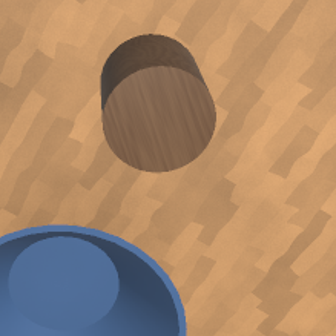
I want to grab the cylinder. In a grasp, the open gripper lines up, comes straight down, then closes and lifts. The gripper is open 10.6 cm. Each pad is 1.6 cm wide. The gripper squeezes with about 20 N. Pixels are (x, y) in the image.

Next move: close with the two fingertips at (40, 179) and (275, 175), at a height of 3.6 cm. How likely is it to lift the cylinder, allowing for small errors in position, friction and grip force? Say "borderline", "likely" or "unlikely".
unlikely
